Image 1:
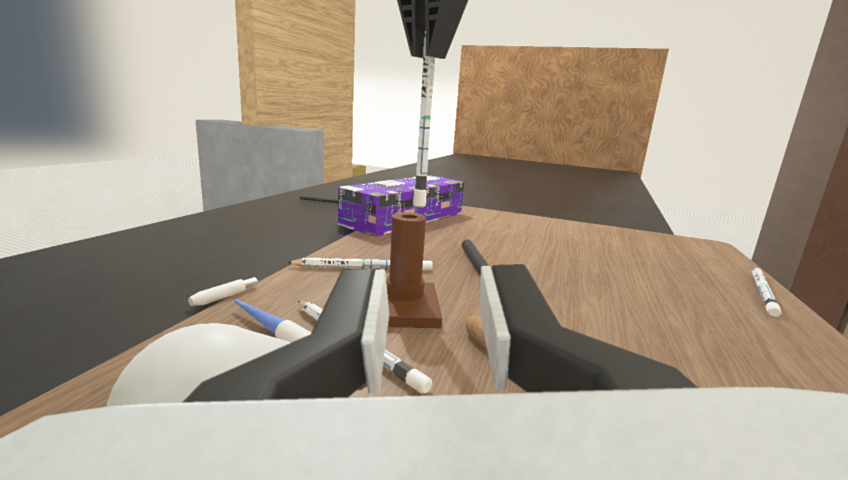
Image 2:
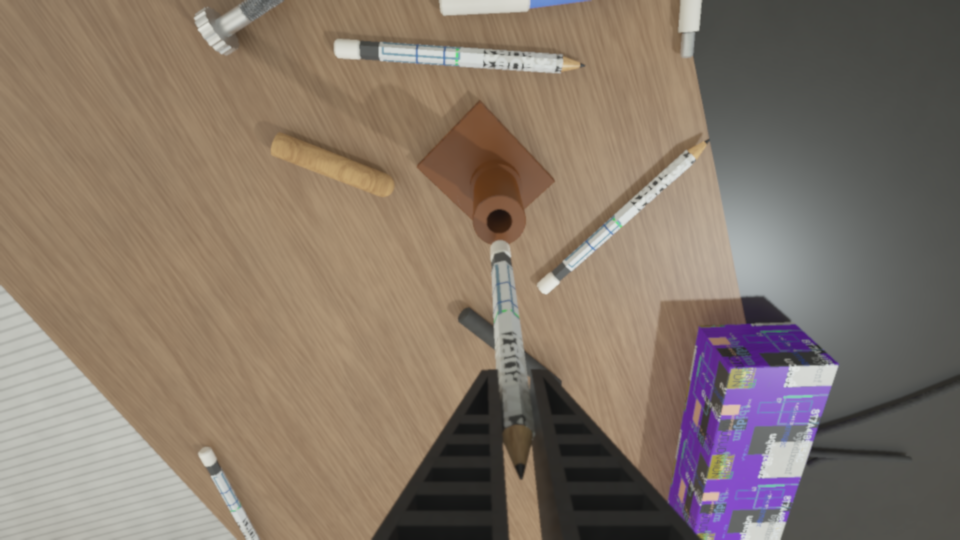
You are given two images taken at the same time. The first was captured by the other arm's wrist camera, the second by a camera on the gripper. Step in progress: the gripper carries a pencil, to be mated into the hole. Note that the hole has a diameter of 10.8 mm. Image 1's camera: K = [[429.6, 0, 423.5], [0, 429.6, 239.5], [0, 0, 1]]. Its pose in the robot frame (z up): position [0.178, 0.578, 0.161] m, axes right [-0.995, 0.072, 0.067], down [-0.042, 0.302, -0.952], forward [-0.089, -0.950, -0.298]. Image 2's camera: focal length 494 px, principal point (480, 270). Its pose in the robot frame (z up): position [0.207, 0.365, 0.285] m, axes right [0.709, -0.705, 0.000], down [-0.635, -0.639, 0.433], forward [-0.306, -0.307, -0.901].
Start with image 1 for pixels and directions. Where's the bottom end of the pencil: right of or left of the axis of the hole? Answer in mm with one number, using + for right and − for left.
6.2

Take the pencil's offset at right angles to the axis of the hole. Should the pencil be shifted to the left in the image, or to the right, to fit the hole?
It should be shifted to the left.

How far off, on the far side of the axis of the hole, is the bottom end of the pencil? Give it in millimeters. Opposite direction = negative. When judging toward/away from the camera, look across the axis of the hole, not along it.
7.5

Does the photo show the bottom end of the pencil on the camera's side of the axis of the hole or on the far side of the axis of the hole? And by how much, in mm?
far side, 7.5 mm
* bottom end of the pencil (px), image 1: (419, 206)
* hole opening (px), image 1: (409, 216)
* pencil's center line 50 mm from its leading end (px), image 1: (424, 128)
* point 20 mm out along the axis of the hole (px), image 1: (410, 185)
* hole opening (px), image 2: (499, 221)
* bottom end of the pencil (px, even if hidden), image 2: (499, 248)
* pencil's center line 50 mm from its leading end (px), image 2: (505, 310)
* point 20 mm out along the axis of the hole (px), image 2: (501, 239)
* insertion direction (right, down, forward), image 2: [0.00, -0.43, 0.90]
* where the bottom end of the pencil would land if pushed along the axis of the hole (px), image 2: (499, 243)
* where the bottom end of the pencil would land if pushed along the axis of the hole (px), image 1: (418, 214)
